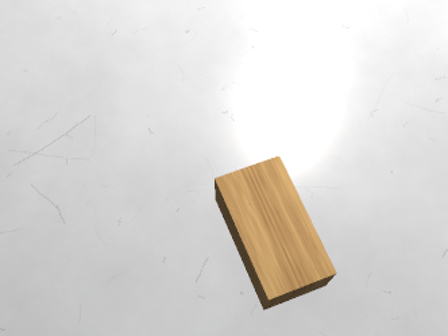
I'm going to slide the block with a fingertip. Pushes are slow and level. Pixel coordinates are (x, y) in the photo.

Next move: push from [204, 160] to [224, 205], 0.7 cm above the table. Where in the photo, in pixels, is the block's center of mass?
[271, 233]

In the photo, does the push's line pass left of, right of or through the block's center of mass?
Left of it

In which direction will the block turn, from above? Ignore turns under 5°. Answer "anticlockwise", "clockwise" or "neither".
anticlockwise
